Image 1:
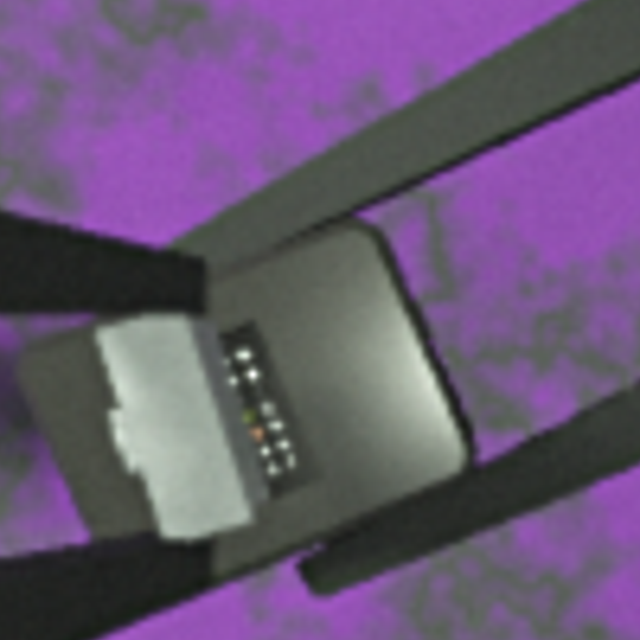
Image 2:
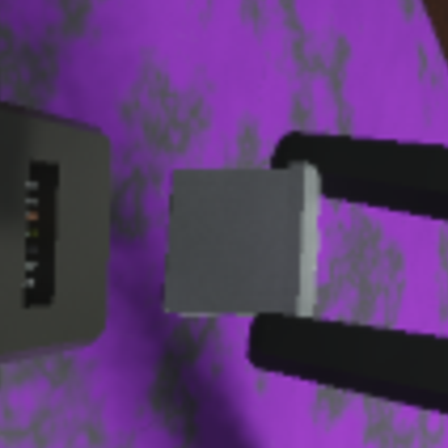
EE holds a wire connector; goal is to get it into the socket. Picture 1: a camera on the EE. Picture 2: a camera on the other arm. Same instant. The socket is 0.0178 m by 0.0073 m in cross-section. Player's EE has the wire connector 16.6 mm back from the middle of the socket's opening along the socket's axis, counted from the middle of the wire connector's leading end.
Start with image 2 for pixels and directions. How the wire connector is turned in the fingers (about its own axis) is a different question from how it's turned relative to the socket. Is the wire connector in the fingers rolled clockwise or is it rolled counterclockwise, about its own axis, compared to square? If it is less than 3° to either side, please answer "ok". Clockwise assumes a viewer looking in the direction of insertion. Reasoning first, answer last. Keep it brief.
Across its leading end, its midline runs from (171, 312) to (181, 172)
Square in the fingers, that would run from (163, 308) to (187, 178)
So it's rolled about 16° counterclockwise
Answer: counterclockwise
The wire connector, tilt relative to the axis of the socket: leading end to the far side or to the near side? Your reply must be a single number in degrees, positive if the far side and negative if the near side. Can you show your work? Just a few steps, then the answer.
If it were straight, the wire connector would be seen about 68° from end-on
It's seen about 68° from end-on
Its tail end leans 68 - 68 = 0°
Answer: 0
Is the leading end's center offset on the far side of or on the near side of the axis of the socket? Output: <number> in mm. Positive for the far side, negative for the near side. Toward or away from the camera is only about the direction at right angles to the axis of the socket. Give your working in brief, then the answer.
Leading end at (176, 242), socket at (41, 233)
Gap along the axis ≈ 16.6 mm
Pushed straight in, it lands at (49, 239)
Its miss has a component of 8.4 px to the far side
Scale that way ≈ 4.05 px/mm
Offset = 8.4 / 4.05 = 2.1 mm
Answer: 2.1
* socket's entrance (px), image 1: (256, 413)
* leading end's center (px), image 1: (207, 419)
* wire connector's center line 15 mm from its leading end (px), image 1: (178, 425)
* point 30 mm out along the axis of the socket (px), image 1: (209, 423)
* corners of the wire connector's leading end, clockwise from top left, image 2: (171, 168), (190, 177), (181, 314), (160, 311)
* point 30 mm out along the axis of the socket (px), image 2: (277, 237)
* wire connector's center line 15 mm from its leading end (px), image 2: (295, 244)
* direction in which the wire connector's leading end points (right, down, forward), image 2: [-0.98, 0.00, 0.20]
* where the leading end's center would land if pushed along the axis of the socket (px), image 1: (234, 414)
